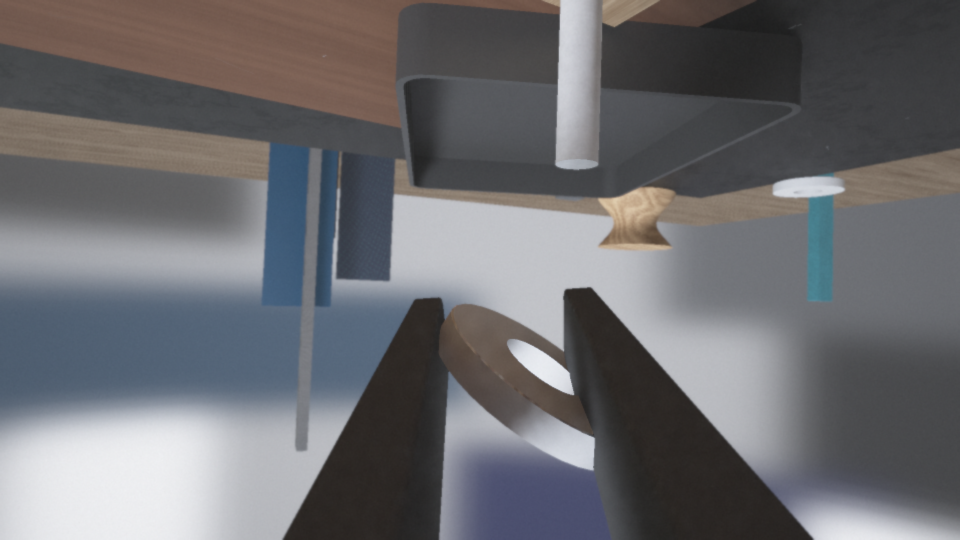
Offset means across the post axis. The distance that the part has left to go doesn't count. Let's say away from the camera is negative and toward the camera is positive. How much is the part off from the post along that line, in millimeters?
+2.8 mm

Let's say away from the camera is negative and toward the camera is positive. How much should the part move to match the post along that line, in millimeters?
-2.8 mm

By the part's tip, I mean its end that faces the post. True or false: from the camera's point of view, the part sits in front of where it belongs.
True

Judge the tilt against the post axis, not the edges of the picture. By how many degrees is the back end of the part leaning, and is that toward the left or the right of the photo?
32°, toward the left.

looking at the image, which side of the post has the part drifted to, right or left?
left

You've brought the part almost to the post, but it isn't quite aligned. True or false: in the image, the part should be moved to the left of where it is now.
False

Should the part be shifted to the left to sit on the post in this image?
No

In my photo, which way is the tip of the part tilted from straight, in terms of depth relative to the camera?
Toward the camera

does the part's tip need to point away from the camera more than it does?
yes
